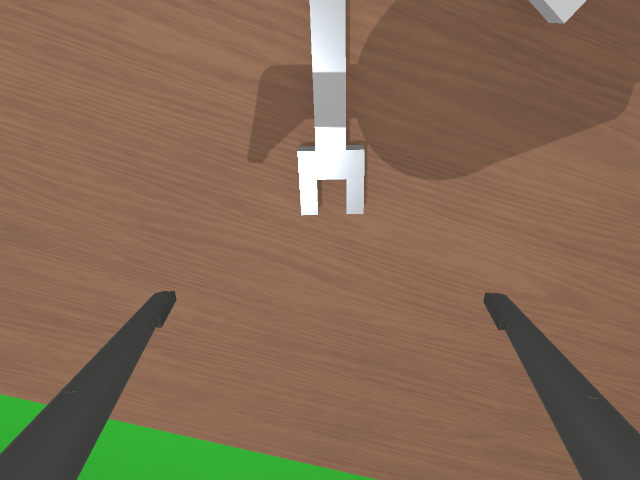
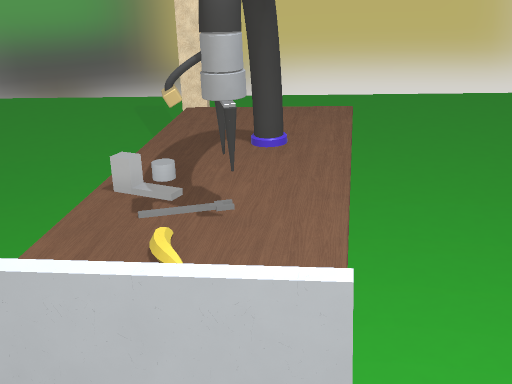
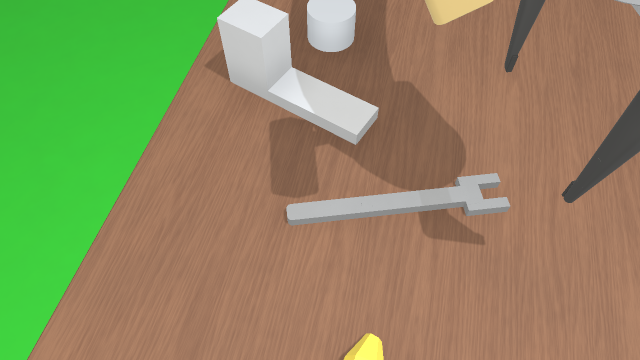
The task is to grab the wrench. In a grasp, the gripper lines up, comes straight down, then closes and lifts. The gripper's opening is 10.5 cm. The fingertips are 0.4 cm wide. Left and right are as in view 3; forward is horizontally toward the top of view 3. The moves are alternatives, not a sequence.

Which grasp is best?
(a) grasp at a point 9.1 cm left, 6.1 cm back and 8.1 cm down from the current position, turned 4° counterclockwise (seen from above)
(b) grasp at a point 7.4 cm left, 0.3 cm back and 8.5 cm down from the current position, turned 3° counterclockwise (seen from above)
(b)

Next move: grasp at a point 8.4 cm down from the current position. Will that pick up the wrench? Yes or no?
Yes

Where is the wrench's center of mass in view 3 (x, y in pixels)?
(406, 202)
